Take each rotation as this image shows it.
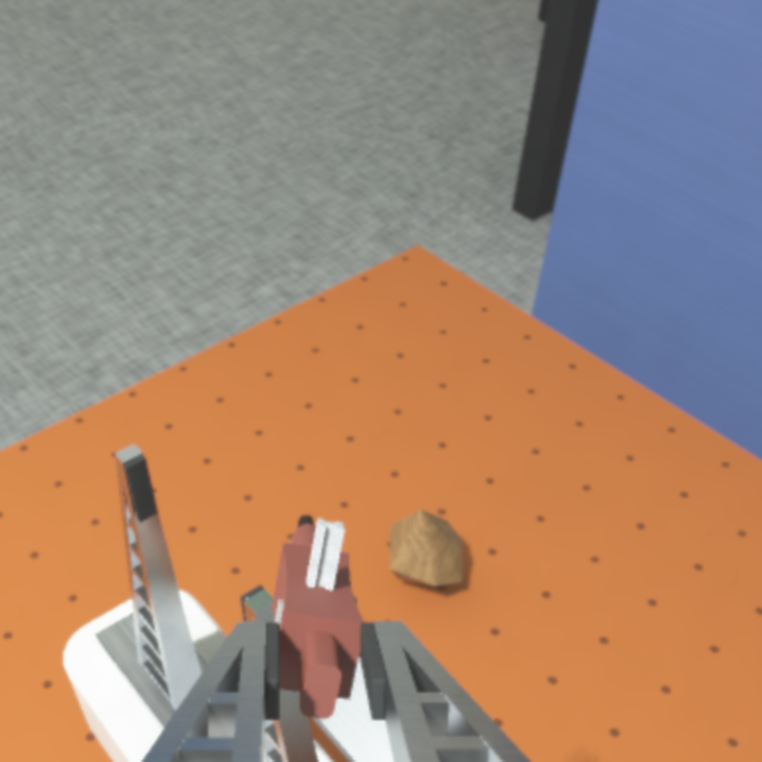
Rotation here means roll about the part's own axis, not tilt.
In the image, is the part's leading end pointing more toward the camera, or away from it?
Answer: away

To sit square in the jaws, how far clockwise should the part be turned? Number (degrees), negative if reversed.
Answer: -10
